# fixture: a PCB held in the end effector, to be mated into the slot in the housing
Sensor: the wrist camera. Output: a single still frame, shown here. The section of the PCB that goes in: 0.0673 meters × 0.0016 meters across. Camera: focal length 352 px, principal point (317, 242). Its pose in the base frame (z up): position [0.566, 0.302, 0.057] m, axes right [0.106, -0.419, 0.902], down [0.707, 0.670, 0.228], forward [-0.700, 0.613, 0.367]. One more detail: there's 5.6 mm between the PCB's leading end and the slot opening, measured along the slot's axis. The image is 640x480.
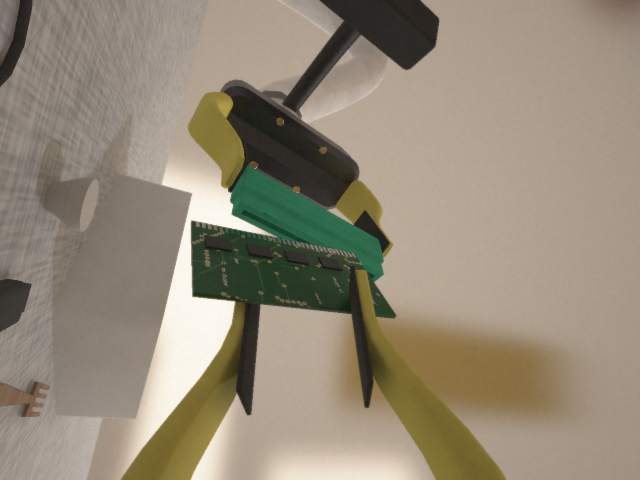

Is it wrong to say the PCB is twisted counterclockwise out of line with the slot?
No
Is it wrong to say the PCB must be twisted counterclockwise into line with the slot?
Yes
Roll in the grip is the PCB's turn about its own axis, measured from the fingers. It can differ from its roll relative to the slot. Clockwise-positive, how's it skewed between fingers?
+26.1°
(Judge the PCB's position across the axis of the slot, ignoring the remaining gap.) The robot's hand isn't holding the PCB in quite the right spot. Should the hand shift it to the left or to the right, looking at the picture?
It should shift it to the right.
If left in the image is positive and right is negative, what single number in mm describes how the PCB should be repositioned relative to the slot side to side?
-13.4 mm
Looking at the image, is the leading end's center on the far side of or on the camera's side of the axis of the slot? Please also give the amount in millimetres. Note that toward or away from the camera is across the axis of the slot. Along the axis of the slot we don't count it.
Camera's side, 10.1 mm
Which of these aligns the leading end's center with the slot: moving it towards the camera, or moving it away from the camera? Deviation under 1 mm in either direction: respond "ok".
Away
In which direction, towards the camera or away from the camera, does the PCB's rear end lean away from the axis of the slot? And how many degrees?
Towards, 9.7°
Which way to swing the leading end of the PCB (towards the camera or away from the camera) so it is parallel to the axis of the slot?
Towards
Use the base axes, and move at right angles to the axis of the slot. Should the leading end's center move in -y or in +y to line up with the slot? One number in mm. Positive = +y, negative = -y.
3.9
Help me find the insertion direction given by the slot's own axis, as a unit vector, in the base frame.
[-1.00, 0.00, 0.06]
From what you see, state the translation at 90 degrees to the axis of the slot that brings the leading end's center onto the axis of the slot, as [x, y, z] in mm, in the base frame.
[1.0, 3.9, 16.3]
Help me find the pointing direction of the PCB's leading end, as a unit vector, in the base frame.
[-0.96, 0.25, -0.10]
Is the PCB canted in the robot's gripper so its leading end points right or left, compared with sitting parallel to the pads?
Left
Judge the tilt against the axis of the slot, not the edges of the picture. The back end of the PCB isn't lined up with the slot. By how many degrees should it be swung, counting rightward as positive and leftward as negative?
-14.3°
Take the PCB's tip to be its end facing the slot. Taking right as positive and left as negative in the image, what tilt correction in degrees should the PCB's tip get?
14.3°
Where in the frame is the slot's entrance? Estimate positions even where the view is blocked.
(314, 247)
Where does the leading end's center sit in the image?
(281, 239)
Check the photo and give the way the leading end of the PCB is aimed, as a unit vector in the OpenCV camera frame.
[-0.30, -0.54, 0.79]
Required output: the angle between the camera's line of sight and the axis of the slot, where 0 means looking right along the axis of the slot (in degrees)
44.6°
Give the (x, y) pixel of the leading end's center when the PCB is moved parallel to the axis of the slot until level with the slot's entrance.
(281, 230)
